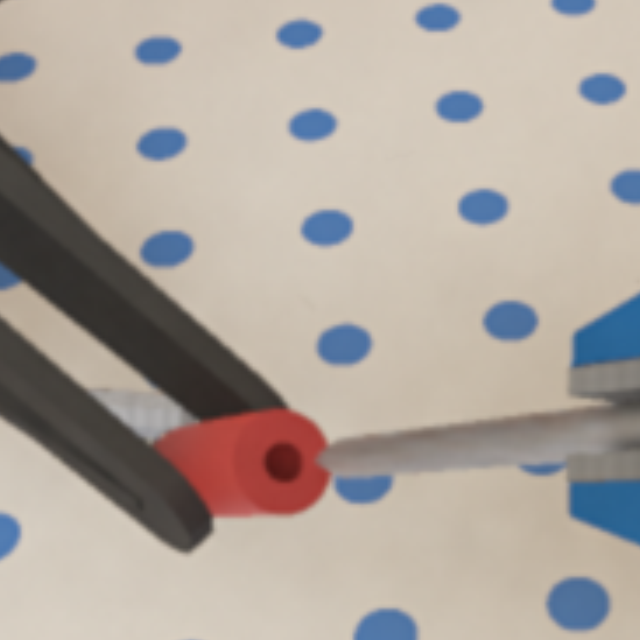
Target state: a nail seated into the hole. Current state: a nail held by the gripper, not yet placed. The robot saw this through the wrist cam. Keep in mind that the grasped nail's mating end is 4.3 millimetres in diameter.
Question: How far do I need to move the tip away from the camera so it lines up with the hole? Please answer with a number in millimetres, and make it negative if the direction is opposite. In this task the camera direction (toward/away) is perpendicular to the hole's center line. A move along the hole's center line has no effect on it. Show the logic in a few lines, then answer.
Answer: Tip at (317, 460), hole at (283, 462)
Gap along the axis ≈ 5.6 mm
Pushed straight in, it lands at (295, 462)
Its miss has a component of 11.4 px farther from the camera
Scale that way ≈ 8.18 px/mm
Offset = 11.4 / 8.18 = 1.4 mm
So: -1.4

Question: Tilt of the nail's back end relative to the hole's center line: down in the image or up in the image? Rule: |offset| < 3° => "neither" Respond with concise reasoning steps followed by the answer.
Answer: Tip at (317, 460)
50 mm back along its center line: (604, 432)
If it were straight, that would be at (600, 431)
The difference has a component of 0.5 px down in the image
At about 12.78 px/mm, that's 0.5 / 12.78 = 0.0 mm
Its back end leans asin(0.0 / 50) = 0° that way
So: neither

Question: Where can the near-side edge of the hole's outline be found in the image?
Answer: (264, 464)

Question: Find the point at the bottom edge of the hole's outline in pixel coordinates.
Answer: (286, 483)

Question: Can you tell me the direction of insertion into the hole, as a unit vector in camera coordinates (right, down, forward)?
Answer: [-0.59, -0.01, 0.80]

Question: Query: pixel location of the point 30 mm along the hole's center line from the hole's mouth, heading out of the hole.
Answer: (419, 448)

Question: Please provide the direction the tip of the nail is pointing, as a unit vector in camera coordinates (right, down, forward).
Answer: [-0.60, -0.01, 0.80]

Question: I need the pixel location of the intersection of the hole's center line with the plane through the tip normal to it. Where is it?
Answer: (305, 460)
